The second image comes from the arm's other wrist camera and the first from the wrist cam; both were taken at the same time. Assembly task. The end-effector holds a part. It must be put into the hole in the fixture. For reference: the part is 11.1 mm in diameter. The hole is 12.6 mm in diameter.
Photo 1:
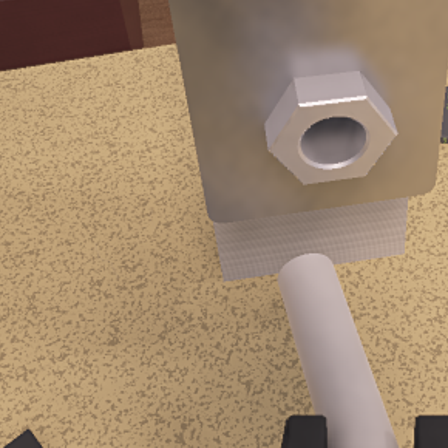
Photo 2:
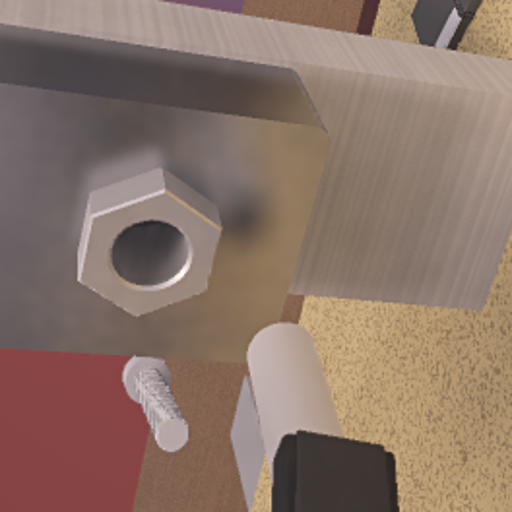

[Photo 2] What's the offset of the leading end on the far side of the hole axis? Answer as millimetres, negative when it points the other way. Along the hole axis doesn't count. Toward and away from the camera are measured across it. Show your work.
Photo 2: leading end at (281, 353), hole at (150, 255)
Photo 1: leading end at (305, 273), hole at (334, 143)
Let g be the gap along the axis, d the offset away from photo 2's camera, and s the offset to the right in photo 2
s ≈ 17.5 mm
In photo 2 it looks 18.3 mm out along the axis: 0.56 g + 0.82 d - 0.08 s = 18.3
In photo 1 it looks -11.0 mm across the axis (right is positive): -0.97 d + 0.24 s = -11.0
Solving: g = 12.2 mm, d = 15.7 mm
Answer: 15.7
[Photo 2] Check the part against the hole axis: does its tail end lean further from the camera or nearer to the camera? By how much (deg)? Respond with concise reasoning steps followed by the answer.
If it were straight, the part would be seen about 41° from end-on
It's seen about 33° from end-on
Its tail end leans 41 - 33 = 8° nearer to the camera, so its leading end points further from the camera
Answer: 8° nearer
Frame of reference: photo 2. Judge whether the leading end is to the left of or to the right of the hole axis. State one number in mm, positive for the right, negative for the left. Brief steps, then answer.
Leading end at (281, 353), hole at (150, 255)
Gap along the axis ≈ 12.3 mm
Pushed straight in, it lands at (268, 306)
Its miss has a component of 105.4 px to the right
Scale that way ≈ 6.03 px/mm
Offset = 105.4 / 6.03 = 17.5 mm
Answer: 17.5
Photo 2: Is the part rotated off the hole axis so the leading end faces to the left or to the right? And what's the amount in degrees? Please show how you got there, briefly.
Leading end at (281, 353)
10 mm back along its center line: (291, 390)
If it were straight, that would be at (293, 396)
The difference has a component of 1.4 px to the left
At about 6.63 px/mm, that's 1.4 / 6.63 = 0.2 mm
Its tail end leans asin(0.2 / 10) = 1° that way, so its leading end points to the right
Answer: 1° right
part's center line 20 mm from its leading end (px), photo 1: (333, 361)
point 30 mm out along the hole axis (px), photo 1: (364, 275)
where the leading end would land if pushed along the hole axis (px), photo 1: (297, 223)
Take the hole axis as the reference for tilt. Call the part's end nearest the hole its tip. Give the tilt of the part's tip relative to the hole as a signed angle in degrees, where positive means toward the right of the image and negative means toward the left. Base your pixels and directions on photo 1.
-7°
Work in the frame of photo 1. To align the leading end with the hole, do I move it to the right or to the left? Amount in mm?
10.0 mm right
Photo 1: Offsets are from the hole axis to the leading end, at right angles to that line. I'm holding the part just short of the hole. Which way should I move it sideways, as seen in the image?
Right.
